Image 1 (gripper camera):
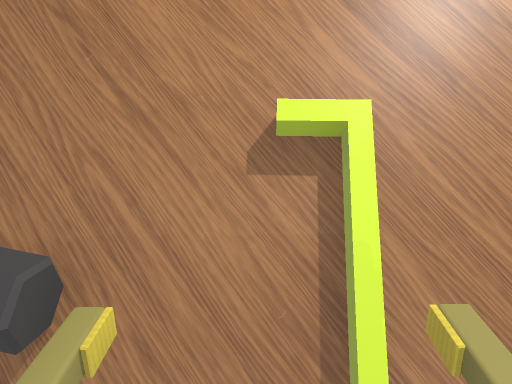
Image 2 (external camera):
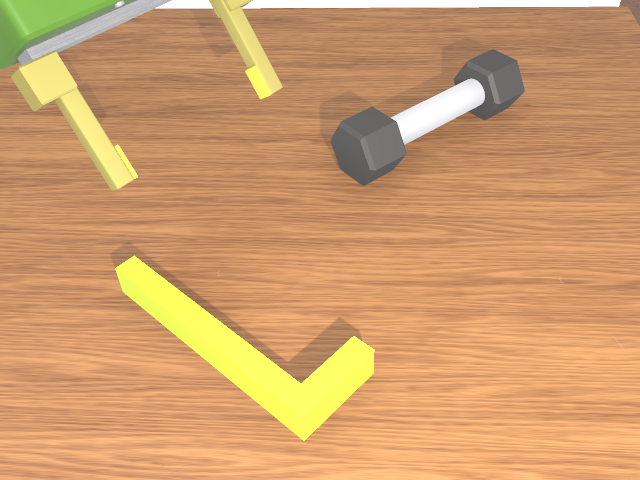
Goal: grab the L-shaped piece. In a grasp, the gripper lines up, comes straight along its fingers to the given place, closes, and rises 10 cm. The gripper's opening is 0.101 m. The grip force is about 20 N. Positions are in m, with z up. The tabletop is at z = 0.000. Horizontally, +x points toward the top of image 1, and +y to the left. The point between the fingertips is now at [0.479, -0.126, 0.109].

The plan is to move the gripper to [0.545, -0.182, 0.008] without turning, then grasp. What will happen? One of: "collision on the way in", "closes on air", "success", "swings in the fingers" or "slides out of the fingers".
success

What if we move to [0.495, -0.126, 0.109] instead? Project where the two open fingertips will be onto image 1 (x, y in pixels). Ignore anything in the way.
[119, 270] and [421, 267]

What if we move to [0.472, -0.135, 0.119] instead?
[127, 344] and [473, 342]

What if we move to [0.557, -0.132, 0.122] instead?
[140, 89] and [429, 82]

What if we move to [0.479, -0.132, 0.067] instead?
[165, 317] and [401, 315]
